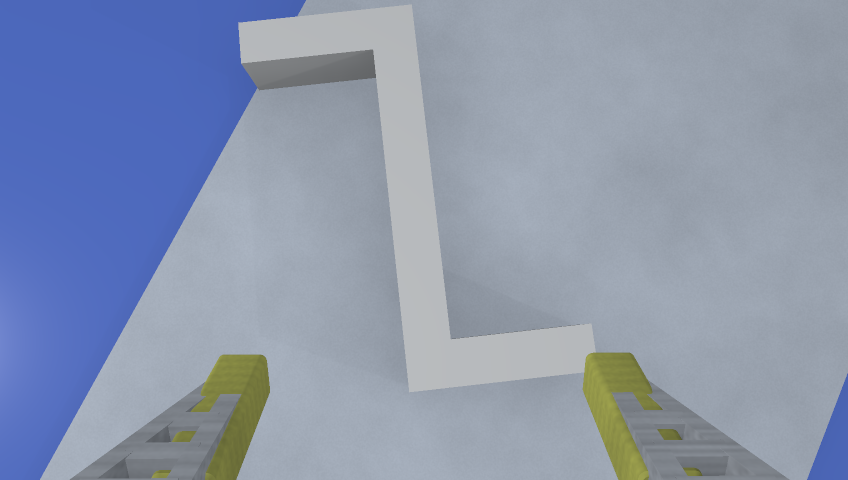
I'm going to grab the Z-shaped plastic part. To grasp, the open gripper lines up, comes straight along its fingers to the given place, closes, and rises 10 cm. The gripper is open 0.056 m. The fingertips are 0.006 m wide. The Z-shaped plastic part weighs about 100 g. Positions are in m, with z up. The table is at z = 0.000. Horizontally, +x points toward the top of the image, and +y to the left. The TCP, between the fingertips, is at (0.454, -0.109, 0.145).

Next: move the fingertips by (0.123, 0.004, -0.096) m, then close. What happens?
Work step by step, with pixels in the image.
Open fingertips: (335, 7) and (492, 6)
Their height above the table: 0.049 m
Way in: clear.
Between the pads: nothing. They close 0.023 m short of it.
Answer: The fingers miss it, and close on air.
